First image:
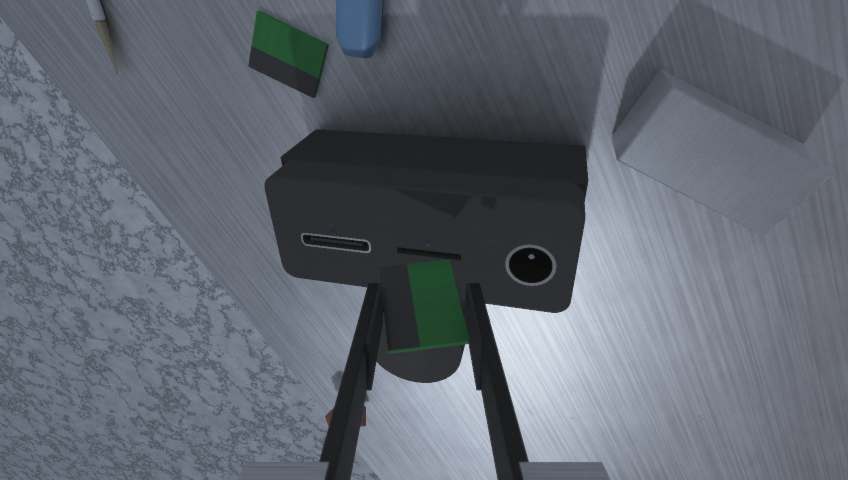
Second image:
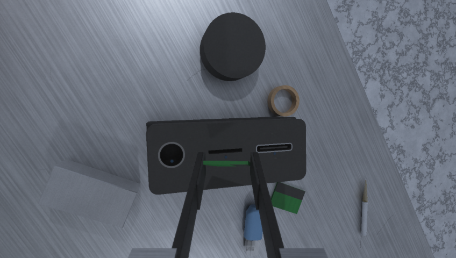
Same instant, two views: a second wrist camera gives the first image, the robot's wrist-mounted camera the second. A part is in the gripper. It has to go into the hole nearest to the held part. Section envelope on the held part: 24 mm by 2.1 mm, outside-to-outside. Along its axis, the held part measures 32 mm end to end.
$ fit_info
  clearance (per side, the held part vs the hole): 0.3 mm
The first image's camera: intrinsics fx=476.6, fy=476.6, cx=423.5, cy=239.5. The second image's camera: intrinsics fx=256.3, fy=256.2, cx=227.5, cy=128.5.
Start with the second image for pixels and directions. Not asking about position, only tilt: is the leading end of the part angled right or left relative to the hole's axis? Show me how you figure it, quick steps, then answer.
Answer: Leading end at (232, 164)
30 mm back along its center line: (225, 162)
If it were straight, that would be at (247, 176)
The difference has a component of 20.4 px left
At about 1.8 px/mm, that's 20.4 / 1.8 = 11.3 mm
Its back end leans asin(11.3 / 30) = 22° that way, so its leading end points right
=> Right
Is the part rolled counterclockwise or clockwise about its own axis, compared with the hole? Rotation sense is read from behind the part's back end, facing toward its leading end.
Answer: Clockwise
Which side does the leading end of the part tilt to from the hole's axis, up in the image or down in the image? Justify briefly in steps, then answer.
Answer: Leading end at (232, 164)
30 mm back along its center line: (225, 162)
If it were straight, that would be at (247, 176)
The difference has a component of 13.1 px up in the image
At about 1.85 px/mm, that's 13.1 / 1.85 = 7.1 mm
Its back end leans asin(7.1 / 30) = 14° that way, so its leading end points down in the image
=> Down
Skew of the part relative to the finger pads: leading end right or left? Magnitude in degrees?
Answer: Right, 8°
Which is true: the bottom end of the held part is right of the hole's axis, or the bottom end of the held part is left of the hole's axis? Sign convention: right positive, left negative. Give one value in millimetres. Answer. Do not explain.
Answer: 0.9
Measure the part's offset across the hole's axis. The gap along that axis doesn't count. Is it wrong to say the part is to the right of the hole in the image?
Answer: No
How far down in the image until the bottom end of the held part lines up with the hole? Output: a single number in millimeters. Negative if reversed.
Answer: -6.3
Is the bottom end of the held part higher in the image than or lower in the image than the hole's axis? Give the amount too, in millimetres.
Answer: Lower, 6.3 mm
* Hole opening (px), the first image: (428, 253)
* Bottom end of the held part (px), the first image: (414, 264)
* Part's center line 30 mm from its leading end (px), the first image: (428, 341)
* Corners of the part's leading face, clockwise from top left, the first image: (378, 266), (449, 259), (449, 263), (379, 270)
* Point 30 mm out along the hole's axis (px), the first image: (406, 304)
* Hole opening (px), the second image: (225, 151)
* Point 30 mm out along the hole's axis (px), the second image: (237, 158)
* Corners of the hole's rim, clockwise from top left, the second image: (208, 150), (242, 148), (242, 151), (208, 154)
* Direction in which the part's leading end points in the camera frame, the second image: [0.15, 0.17, 0.97]
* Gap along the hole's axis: 16.6 mm
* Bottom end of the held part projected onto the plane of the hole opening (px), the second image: (226, 159)
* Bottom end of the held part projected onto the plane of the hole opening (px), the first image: (426, 239)
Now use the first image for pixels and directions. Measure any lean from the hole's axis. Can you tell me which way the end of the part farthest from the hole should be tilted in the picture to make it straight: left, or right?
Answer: Left
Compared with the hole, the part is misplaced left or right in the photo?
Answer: Left
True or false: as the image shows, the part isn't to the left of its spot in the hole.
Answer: False
